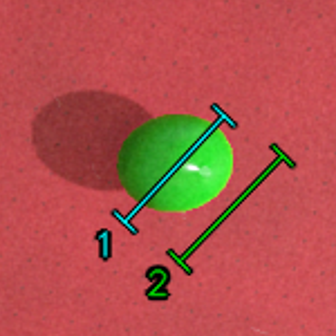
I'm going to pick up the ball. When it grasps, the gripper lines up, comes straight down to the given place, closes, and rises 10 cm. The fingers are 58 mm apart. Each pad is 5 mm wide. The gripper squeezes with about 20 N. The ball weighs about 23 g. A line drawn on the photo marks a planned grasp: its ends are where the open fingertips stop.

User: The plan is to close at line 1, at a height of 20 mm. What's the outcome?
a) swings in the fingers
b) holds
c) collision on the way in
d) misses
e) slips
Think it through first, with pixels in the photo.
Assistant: Open fingertips: (124, 222) and (223, 116)
Way in: clear.
The fingers overlap it by 22 mm from their tips.
Width at the pads: 41 mm
Once gripped, the pads press on it head-on.
Weight: about 23 g
Center of mass: (172, 163), 3 mm horizontally from the middle of where it's gripped
The pads can hold that.
Answer: b
